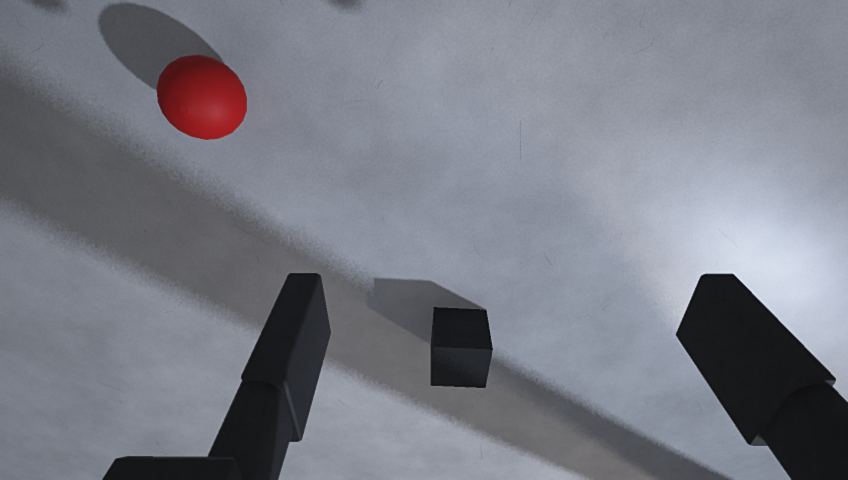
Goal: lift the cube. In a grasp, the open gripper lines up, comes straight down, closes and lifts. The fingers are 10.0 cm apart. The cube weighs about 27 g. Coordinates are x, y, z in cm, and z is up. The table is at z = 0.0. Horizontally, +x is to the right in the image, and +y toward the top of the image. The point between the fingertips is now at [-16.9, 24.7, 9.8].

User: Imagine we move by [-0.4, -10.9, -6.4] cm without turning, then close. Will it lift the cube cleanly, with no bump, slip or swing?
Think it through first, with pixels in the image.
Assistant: Open fingertips: [367, 377] and [552, 378]
Their height above the table: 3.4 cm
Way in: clear.
Between the pads: nothing. They close 0.3 cm short of it.
Answer: No.

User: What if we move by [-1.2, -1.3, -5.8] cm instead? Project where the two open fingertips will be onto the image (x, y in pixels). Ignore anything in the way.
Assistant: [331, 234] and [575, 234]

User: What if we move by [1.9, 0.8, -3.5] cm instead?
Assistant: [401, 217] and [698, 217]

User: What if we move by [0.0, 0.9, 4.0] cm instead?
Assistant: [278, 408] and [808, 412]

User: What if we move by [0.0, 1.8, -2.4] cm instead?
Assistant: [335, 206] and [666, 205]

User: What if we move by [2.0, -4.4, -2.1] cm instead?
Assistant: [405, 356] and [672, 358]

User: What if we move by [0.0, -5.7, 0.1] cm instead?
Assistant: [346, 429] and [633, 431]

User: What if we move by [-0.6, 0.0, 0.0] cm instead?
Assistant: [304, 304] and [663, 305]

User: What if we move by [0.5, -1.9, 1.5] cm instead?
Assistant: [343, 394] and [710, 396]
